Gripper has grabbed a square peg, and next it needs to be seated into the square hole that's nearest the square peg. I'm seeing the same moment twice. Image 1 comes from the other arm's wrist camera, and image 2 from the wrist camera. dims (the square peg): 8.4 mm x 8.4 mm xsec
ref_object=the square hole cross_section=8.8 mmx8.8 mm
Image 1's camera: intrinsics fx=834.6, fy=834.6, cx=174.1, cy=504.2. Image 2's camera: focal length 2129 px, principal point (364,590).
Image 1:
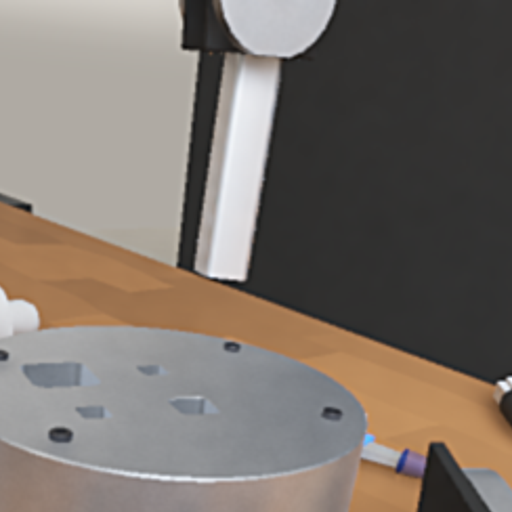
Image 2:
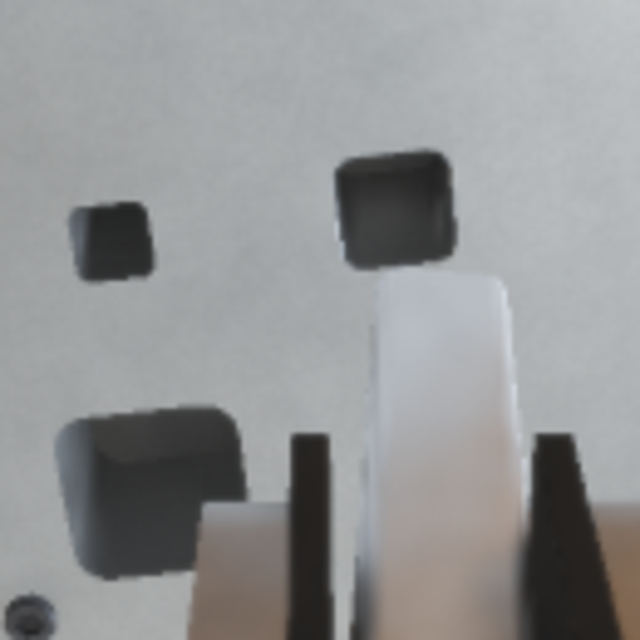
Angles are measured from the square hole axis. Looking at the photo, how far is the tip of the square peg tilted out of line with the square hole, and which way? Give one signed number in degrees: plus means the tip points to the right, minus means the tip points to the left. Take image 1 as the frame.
-2°
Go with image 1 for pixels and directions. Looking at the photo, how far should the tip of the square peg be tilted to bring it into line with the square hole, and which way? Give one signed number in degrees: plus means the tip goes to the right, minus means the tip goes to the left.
2°
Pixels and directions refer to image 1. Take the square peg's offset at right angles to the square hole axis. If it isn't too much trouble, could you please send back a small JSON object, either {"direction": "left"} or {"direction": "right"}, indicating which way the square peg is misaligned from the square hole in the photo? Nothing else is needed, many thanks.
{"direction": "right"}
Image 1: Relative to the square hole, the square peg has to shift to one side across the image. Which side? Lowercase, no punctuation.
left
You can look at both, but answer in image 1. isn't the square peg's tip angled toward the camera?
yes
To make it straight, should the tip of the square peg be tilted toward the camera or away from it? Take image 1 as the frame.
The tip should be tilted 5° away from the camera.
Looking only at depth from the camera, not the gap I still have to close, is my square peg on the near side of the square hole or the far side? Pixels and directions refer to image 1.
It's on the near side.
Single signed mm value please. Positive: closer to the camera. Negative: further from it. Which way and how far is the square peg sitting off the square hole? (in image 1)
1
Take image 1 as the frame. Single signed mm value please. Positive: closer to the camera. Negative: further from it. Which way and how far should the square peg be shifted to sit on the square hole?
-1
